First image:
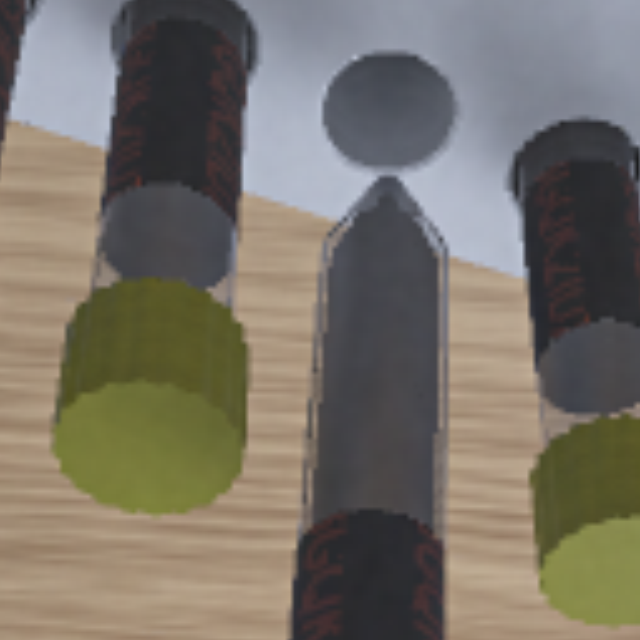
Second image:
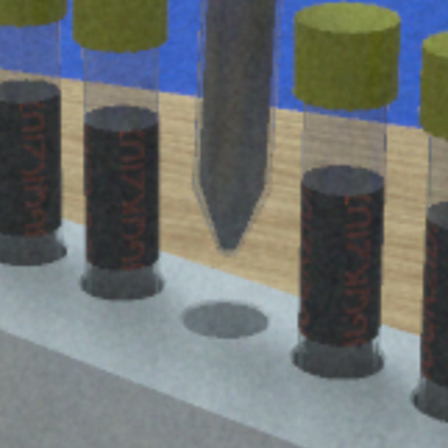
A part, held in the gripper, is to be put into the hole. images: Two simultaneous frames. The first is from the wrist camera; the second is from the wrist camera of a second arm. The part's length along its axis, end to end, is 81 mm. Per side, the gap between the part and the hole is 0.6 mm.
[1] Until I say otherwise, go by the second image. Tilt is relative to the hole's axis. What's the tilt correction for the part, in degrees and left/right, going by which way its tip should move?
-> 2.3° right
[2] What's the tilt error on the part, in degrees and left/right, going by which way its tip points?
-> 2.3° left
